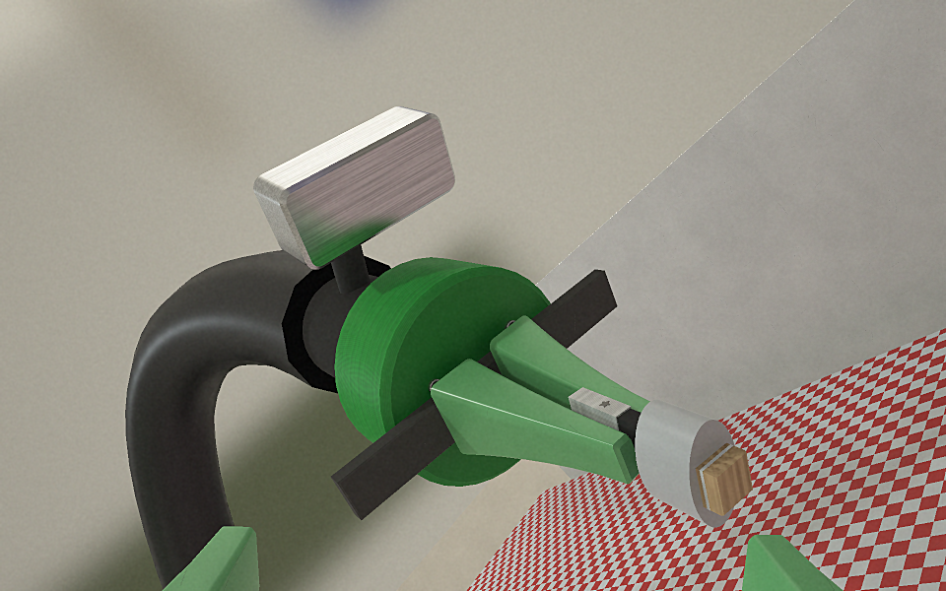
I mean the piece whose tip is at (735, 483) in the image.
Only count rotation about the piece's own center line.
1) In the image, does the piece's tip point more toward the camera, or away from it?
Toward
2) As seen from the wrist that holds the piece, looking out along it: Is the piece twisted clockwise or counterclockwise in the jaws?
Counterclockwise
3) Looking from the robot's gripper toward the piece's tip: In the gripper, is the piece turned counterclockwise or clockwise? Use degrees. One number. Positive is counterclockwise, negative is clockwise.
+7
